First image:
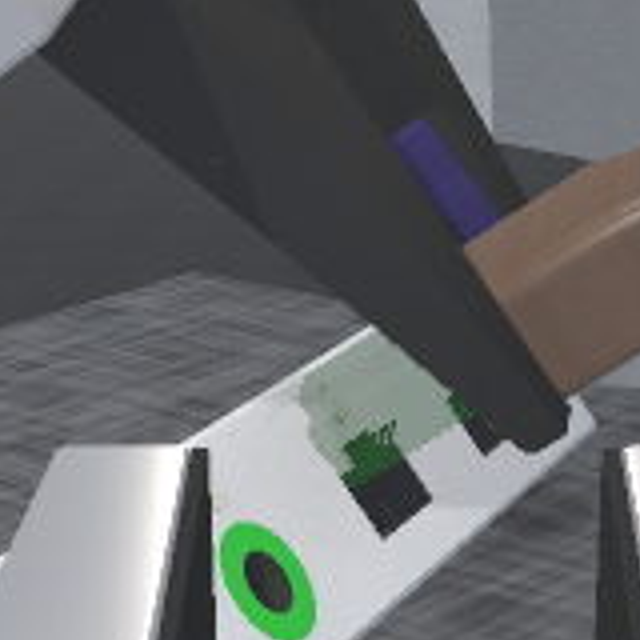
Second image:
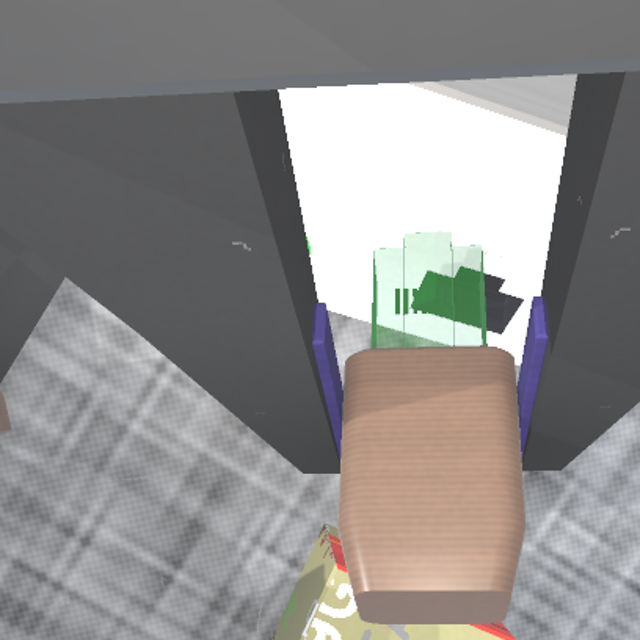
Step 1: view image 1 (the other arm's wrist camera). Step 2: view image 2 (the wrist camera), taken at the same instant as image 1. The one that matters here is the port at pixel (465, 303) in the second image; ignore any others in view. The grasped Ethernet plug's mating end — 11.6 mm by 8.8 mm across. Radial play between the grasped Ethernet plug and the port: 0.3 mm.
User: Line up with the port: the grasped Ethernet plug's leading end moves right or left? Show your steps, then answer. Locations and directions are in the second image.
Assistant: Leading end at [427, 265], port at [465, 303]
Gap along the axis ≈ 2.8 mm
Pushed straight in, it lands at [430, 246]
Its miss has a component of 42.7 px left
Scale that way ≈ 8.58 px/mm
Offset = 42.7 / 8.58 = 5.0 mm
So: Right
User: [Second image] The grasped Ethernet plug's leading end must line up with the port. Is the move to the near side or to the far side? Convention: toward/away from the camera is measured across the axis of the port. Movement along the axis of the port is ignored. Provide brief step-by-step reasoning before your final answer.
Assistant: The second image: leading end at [427, 265], port at [465, 303]
The first image: leading end at [336, 433], port at [387, 488]
Let g be the gap along the axis, d the offset away from the second image's camera, and s the offset to the right in the second image
s ≈ -5.0 mm
In the second image it looks -3.7 mm out along the axis: 0.75 g + 0.66 d + 0.02 s = -3.7
In the first image it looks -6.9 mm across the axis (down is positive): 0.96 d - 0.28 s = -6.9
Solving: g = 2.8 mm, d = -8.6 mm
So: Far side
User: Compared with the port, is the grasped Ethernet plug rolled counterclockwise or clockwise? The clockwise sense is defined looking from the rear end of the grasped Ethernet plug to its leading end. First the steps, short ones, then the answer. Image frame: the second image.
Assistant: Across its leading end, its midline runs from [375, 267] to [480, 263]
Matched to the port, that would run from [377, 256] to [477, 274]
So it's rolled about 18° counterclockwise
So: Counterclockwise
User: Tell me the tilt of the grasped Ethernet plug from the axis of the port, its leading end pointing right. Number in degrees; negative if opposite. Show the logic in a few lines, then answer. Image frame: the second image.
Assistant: Leading end at [427, 265]
30 mm back along its center line: [431, 516]
If it were straight, that would be at [389, 505]
The difference has a component of 42.8 px right
At about 10.71 px/mm, that's 42.8 / 10.71 = 4.0 mm
Its rear end leans asin(4.0 / 30) = 8° that way, so its leading end points left
So: -8
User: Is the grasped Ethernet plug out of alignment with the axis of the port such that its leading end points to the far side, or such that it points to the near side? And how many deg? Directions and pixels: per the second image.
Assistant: Near side, 3 degrees
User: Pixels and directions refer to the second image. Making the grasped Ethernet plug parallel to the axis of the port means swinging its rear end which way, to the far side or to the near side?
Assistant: Near side
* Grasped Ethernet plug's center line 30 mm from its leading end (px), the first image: [603, 264]
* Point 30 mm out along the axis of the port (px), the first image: [632, 333]
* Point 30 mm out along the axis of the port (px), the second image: [437, 525]
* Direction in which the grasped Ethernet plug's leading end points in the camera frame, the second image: [0.02, -0.90, 0.43]
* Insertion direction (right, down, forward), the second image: [0.16, -0.86, 0.48]
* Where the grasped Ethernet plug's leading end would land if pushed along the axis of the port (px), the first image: [314, 447]
